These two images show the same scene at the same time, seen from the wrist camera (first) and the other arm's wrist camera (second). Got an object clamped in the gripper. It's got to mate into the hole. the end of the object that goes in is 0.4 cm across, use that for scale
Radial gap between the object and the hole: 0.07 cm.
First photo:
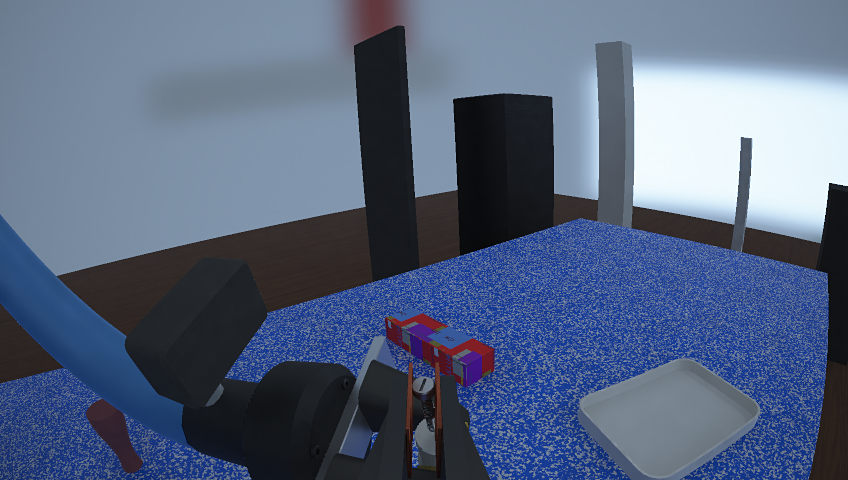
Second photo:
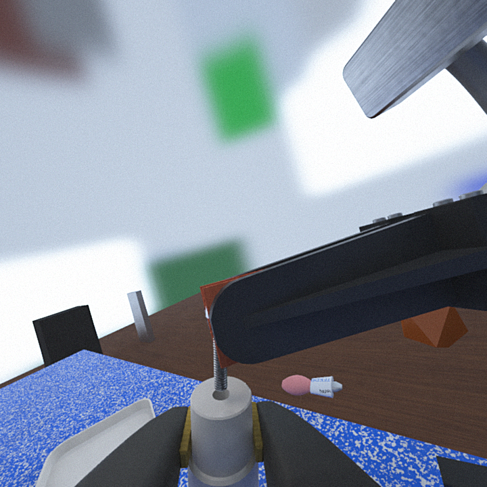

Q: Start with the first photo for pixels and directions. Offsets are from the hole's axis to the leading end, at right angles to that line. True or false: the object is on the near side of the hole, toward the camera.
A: False
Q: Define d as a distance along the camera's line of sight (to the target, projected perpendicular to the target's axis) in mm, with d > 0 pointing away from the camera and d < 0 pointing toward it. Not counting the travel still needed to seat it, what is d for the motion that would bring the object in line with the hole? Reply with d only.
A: -0.6
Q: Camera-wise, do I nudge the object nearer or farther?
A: nearer
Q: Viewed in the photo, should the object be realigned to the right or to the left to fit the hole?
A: Right
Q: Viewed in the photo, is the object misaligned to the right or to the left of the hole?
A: Left
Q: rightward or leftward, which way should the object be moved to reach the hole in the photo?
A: rightward
